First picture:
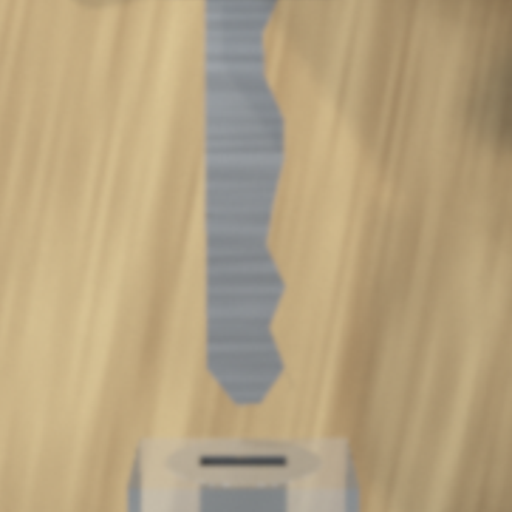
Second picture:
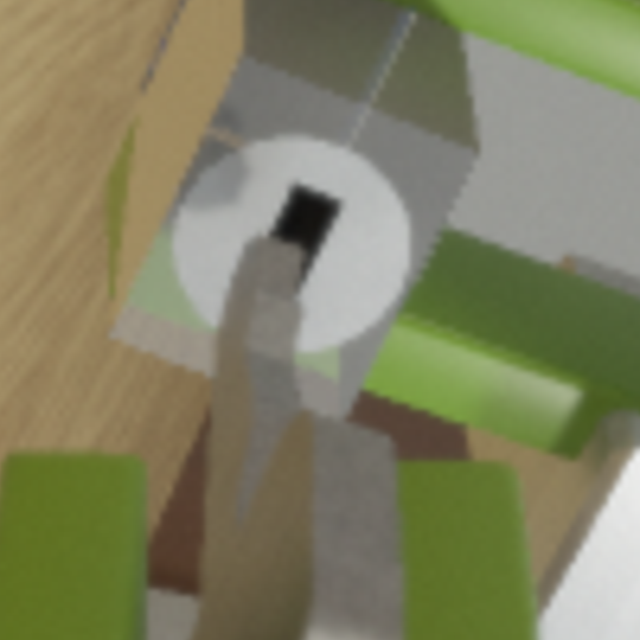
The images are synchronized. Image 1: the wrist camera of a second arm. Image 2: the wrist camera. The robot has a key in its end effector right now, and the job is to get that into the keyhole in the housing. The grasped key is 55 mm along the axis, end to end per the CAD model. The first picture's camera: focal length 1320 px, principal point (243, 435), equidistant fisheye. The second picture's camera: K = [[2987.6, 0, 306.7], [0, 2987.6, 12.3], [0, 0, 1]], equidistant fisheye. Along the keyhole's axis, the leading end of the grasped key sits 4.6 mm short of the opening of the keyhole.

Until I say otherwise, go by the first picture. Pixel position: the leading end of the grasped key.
(247, 400)
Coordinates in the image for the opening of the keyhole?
(243, 461)
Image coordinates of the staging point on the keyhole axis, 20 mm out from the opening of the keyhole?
(243, 214)
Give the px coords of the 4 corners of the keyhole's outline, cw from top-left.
(200, 456), (286, 456), (287, 467), (199, 467)
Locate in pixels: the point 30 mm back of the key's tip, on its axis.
(247, 26)
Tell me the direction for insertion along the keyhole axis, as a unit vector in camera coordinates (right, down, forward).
[0.00, 0.96, 0.28]
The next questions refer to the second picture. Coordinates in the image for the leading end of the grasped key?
(261, 265)
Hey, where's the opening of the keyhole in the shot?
(292, 246)
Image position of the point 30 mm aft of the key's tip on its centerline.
(253, 566)
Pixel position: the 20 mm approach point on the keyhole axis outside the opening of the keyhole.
(291, 425)
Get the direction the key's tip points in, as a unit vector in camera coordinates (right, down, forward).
[0.00, -0.35, 0.94]
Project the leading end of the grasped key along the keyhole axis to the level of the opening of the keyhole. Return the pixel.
(262, 228)
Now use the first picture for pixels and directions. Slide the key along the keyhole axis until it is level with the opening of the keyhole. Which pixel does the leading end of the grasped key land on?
(247, 454)
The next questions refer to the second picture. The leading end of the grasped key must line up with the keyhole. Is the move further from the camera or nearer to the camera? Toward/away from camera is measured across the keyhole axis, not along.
Further
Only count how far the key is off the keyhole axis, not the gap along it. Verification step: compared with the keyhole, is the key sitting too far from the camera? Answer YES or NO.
NO
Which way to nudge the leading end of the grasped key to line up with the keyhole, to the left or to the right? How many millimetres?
Right, 1.6 mm
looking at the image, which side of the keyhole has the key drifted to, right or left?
left
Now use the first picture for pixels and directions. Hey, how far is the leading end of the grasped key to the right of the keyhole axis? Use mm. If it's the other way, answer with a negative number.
0.3
